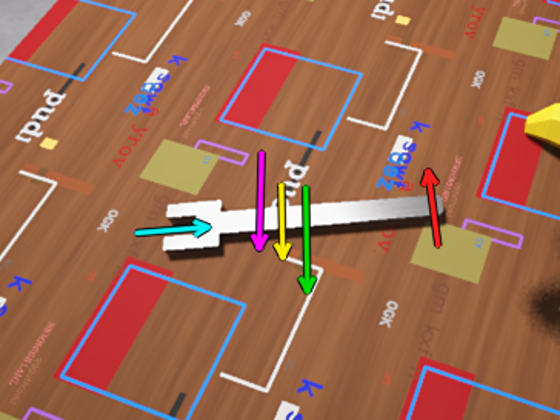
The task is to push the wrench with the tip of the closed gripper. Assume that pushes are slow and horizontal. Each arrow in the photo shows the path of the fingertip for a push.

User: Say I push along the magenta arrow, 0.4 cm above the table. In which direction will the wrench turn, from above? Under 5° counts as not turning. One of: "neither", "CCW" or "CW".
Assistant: CCW
